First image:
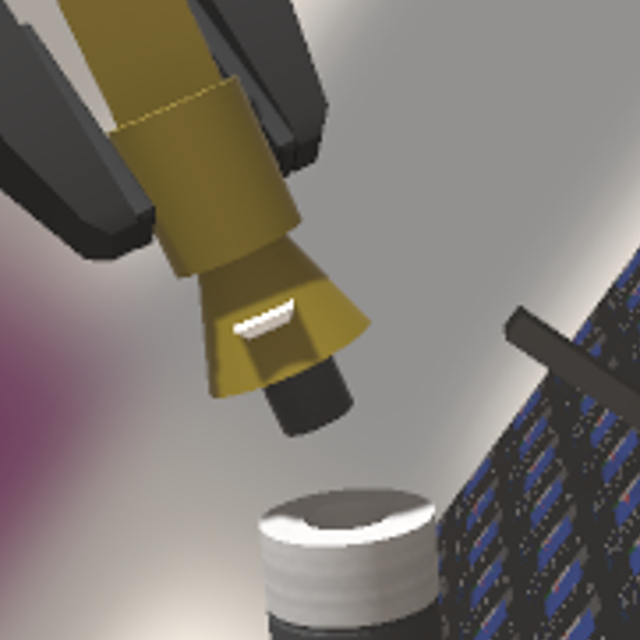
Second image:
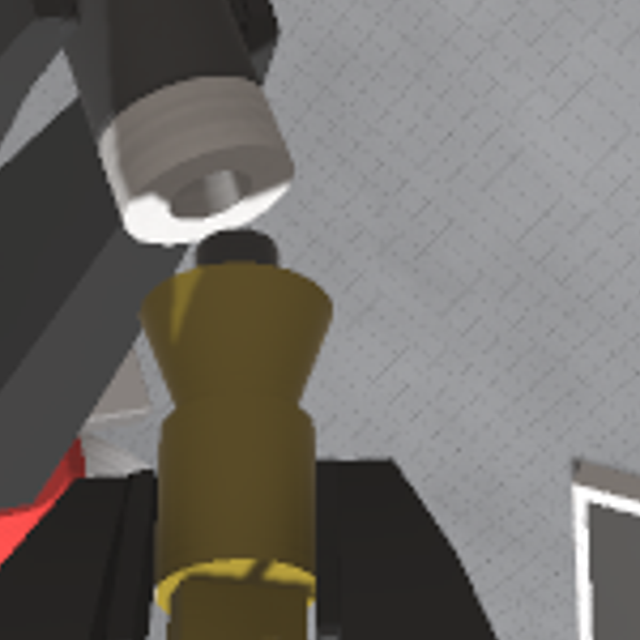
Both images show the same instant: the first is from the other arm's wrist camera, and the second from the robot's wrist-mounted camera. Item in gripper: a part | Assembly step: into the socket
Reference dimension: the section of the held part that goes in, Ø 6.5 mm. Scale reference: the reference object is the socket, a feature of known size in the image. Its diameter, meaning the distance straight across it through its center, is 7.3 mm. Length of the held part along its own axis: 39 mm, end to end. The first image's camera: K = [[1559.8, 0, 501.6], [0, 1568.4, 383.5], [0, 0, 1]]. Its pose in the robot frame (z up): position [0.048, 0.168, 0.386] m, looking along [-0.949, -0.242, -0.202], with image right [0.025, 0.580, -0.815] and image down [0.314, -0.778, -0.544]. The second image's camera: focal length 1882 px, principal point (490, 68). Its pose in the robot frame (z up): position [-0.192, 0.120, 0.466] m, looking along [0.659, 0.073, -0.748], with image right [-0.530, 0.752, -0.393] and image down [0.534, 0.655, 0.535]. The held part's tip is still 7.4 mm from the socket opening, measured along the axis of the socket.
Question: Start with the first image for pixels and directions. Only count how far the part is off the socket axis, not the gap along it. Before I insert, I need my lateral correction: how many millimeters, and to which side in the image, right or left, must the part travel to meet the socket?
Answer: 1.6 mm, right

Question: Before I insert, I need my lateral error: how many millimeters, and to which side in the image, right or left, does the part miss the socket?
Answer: 1.6 mm, left

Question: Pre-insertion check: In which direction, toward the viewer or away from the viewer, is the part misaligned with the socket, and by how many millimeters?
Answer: Away from the viewer, 3.9 mm

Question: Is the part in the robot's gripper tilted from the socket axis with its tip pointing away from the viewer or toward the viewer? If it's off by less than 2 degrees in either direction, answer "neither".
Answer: neither

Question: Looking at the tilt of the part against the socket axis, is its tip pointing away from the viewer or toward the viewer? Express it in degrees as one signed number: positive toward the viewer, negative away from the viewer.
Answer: 0

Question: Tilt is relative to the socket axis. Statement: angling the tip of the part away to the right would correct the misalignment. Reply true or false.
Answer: false

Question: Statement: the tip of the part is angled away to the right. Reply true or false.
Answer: true
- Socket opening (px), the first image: (347, 515)
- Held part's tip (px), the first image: (319, 419)
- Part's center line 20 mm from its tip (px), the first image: (217, 201)
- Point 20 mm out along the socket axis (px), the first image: (327, 277)
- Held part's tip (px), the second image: (236, 250)
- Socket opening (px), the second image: (210, 196)
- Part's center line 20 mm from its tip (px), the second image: (237, 483)
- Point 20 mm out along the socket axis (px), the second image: (291, 410)
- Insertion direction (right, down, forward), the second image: [-0.38, -0.80, 0.46]
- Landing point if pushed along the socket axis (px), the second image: (207, 171)
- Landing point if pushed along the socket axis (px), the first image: (326, 503)
